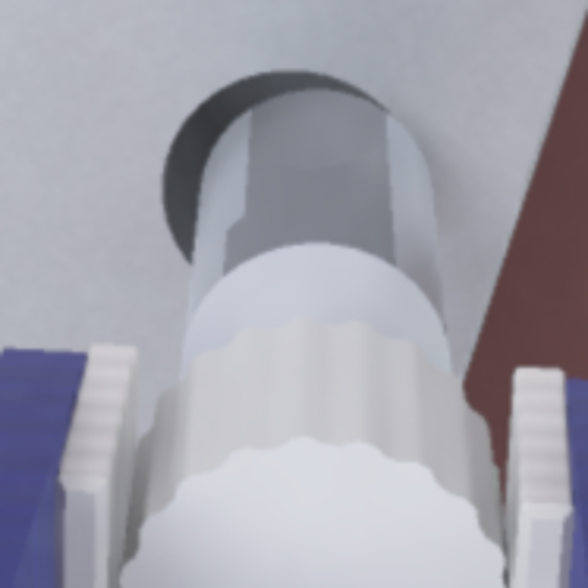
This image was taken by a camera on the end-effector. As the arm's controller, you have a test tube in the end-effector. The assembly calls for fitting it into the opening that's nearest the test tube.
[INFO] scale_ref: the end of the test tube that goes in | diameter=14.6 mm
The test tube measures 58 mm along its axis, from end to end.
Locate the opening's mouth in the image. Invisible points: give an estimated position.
[291, 193]
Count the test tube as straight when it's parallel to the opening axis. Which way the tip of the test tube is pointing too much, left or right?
It points too much to the left.
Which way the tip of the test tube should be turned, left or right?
It should be turned to the right.
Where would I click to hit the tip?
[316, 194]
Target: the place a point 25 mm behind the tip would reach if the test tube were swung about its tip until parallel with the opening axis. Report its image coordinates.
[297, 359]
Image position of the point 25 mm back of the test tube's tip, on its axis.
[315, 344]
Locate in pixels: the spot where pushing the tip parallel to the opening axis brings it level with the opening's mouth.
[316, 191]
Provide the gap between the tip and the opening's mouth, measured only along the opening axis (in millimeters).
1
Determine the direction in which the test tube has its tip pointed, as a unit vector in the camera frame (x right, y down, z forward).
[0.06, -0.35, 0.93]
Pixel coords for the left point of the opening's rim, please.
[162, 177]
